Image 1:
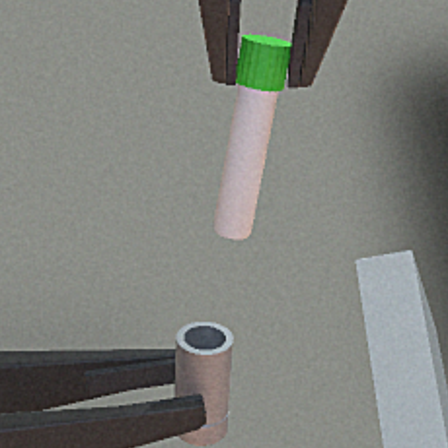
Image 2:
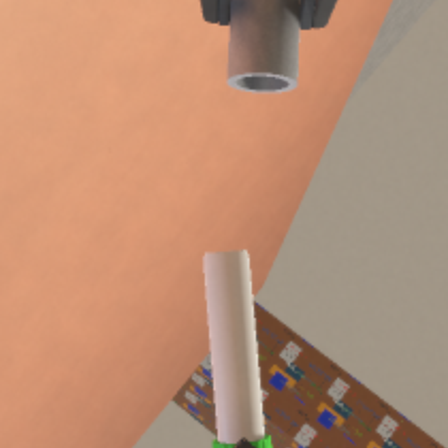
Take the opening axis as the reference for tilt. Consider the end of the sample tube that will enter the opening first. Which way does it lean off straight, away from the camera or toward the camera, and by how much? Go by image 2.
Toward the camera, 7.5°

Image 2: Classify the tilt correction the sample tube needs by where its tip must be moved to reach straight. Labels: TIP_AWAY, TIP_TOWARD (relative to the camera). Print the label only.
TIP_AWAY

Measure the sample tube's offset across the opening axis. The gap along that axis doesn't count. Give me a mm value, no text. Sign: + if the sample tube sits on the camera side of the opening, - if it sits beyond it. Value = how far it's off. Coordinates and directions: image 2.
-4.2

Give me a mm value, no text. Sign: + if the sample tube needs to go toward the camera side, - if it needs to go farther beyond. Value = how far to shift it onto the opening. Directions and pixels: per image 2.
4.2

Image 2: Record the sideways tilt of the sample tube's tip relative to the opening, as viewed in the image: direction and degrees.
Left, 7.6°

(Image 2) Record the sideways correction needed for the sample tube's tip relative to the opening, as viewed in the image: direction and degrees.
Right, 7.6°

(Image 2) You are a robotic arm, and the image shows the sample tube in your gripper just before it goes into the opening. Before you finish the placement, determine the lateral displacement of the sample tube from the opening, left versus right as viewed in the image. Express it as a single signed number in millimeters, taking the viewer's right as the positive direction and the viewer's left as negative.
-5.2 mm

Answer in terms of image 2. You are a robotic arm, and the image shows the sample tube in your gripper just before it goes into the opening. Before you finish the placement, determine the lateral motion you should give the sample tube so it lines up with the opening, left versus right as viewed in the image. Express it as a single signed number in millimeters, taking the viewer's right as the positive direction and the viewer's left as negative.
+5.2 mm
